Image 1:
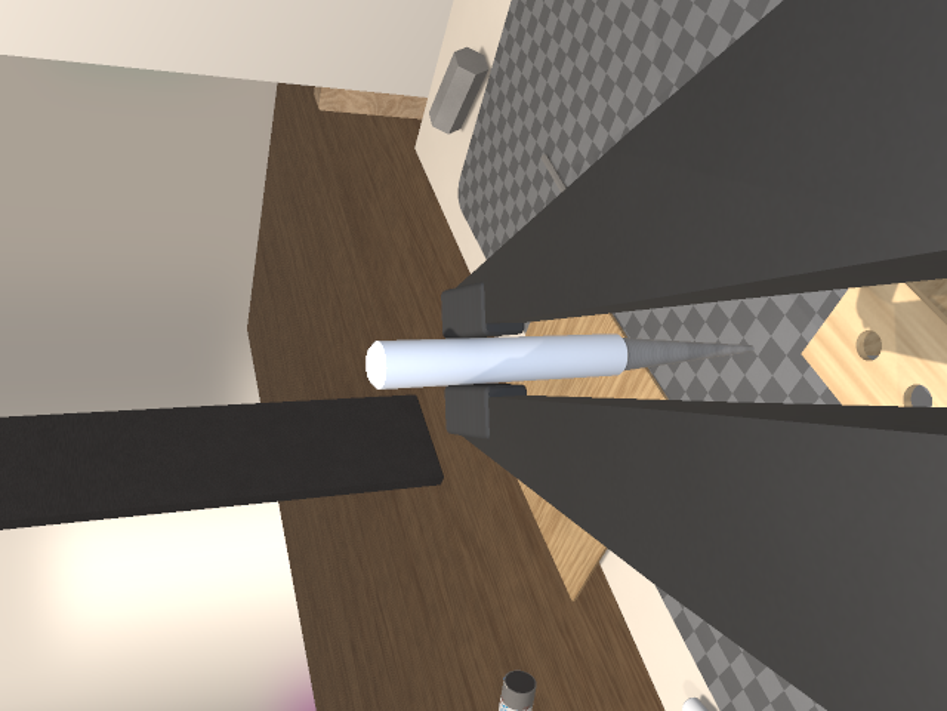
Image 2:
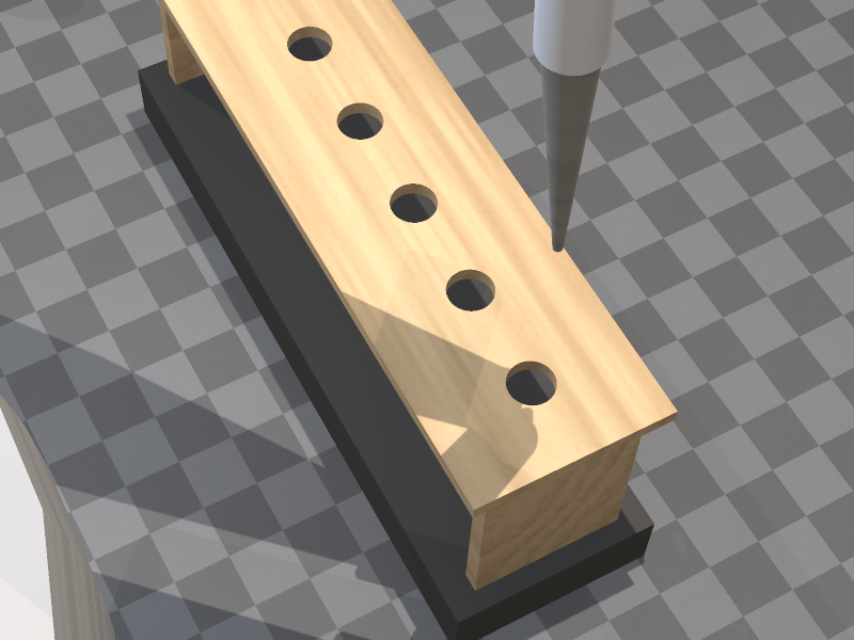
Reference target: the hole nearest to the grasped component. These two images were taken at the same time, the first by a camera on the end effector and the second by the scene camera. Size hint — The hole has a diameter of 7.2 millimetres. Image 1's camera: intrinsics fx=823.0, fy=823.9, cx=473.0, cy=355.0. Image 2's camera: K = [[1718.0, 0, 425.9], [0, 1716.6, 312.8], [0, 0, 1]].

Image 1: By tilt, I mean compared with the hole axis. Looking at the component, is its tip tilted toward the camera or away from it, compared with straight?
away
